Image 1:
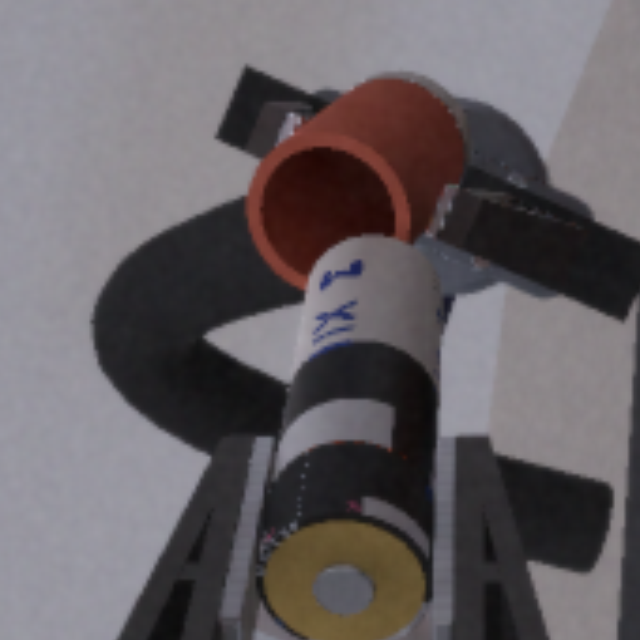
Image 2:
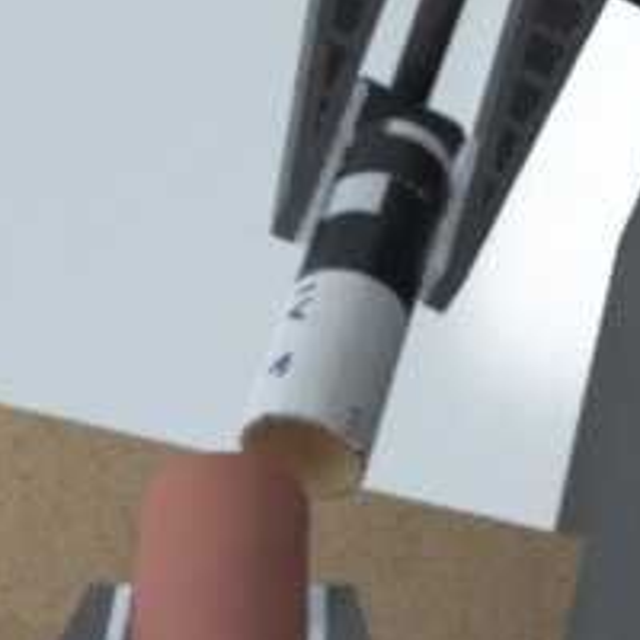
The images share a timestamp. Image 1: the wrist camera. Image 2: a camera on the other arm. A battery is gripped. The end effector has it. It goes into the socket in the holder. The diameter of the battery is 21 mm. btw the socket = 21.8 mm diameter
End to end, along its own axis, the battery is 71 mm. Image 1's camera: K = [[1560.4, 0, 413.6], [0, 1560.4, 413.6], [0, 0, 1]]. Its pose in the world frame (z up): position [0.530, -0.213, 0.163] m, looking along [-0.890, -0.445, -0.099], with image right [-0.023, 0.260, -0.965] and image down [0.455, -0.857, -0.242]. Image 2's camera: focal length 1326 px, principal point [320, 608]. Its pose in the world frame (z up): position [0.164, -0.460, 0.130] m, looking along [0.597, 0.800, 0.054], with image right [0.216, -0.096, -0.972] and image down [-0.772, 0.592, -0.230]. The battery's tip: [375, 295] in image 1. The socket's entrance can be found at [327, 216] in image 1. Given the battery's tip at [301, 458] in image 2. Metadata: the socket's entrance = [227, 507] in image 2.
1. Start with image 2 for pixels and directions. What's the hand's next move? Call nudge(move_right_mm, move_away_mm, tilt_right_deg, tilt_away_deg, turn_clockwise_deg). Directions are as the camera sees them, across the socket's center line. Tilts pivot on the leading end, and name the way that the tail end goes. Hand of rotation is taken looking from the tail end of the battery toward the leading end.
nudge(-11.5, 7.7, -14, 6, 0)
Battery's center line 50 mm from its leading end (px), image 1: [355, 485]
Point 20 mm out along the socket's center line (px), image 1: [288, 254]
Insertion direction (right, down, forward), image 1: [0.23, -0.39, 0.89]
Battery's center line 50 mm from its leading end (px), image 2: [373, 241]
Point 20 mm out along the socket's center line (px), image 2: [232, 417]
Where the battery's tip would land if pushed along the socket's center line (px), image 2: [301, 478]
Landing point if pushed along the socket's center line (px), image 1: [381, 286]
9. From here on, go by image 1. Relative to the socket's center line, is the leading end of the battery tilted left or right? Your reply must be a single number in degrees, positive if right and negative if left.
-11.5
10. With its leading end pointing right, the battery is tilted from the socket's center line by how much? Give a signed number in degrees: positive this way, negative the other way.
-11.5
